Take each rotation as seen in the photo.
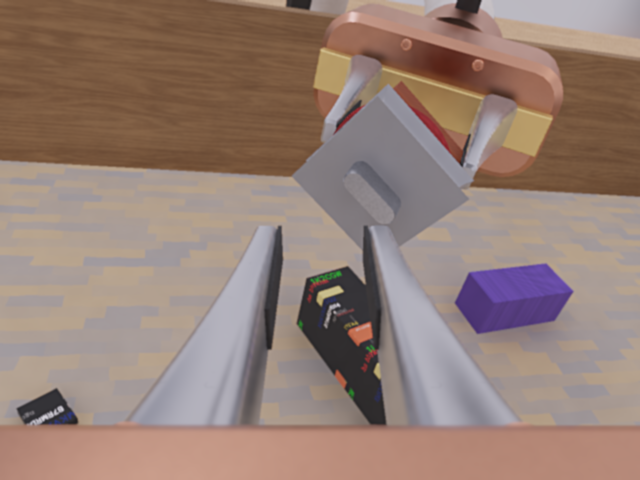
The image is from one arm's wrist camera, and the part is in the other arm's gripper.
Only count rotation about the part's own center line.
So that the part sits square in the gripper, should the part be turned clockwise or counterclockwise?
Counterclockwise

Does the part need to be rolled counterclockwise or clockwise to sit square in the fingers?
Counterclockwise

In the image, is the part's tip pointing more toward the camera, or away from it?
Toward
